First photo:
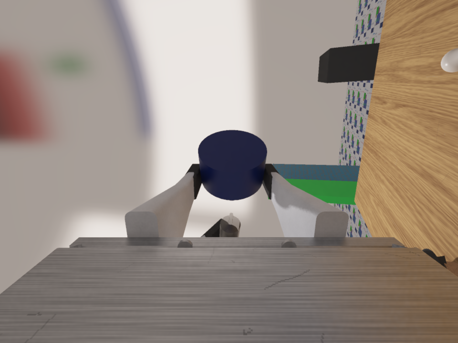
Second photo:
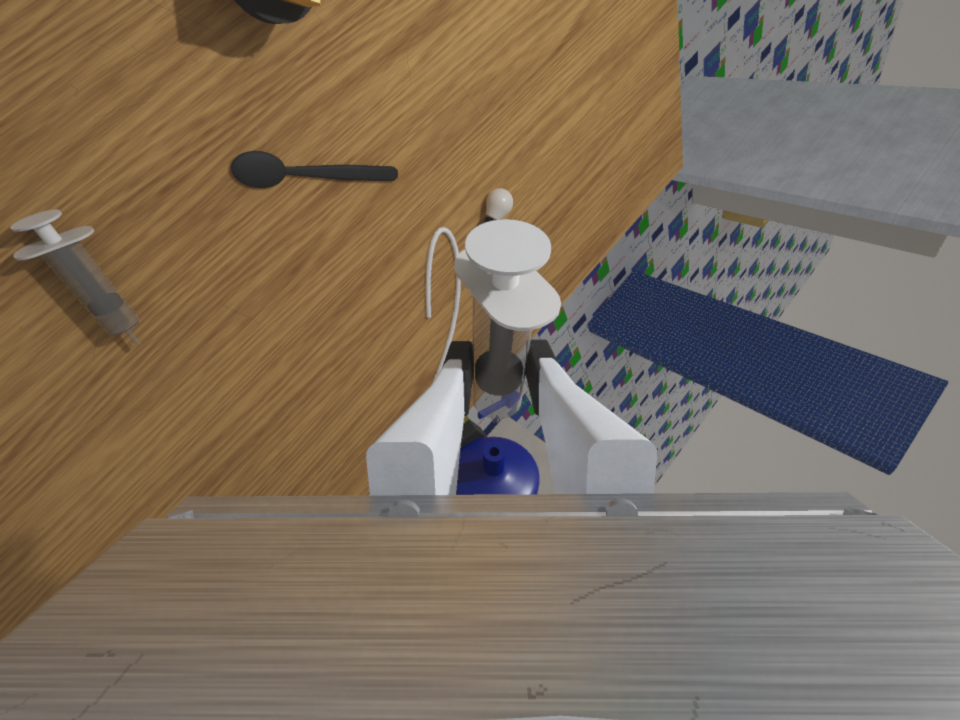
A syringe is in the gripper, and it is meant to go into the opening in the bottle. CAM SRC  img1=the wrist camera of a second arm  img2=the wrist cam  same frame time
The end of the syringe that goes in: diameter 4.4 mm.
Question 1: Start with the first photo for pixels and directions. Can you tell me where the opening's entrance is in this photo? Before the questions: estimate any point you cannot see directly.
x=231, y=195

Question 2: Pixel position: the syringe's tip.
x=231, y=214

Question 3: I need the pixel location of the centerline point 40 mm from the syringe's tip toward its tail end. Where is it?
x=229, y=234

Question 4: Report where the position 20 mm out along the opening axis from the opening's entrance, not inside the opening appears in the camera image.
x=231, y=209

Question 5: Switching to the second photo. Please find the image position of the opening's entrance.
x=494, y=451

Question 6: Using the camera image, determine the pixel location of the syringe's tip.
x=495, y=419

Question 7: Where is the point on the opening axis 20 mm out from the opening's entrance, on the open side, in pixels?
x=494, y=430

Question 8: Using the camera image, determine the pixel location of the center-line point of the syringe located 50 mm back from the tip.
x=500, y=351

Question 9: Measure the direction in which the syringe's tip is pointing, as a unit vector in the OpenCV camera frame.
[-0.01, 0.64, 0.77]

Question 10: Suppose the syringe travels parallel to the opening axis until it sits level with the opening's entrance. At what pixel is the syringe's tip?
x=494, y=451

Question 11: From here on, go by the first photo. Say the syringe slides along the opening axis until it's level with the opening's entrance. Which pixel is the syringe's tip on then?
x=231, y=195

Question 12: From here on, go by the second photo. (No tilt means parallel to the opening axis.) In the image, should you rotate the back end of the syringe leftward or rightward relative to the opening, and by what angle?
Leftward, 1.5°

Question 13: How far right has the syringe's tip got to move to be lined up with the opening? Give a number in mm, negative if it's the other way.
-0.2

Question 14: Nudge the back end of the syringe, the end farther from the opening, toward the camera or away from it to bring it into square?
Away from it

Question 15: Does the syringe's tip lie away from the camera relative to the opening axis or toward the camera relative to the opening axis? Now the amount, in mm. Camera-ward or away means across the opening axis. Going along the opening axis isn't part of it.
0.0 mm

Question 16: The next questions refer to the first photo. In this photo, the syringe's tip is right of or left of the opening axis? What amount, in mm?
Left, 0.1 mm

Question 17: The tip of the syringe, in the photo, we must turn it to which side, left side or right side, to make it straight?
left
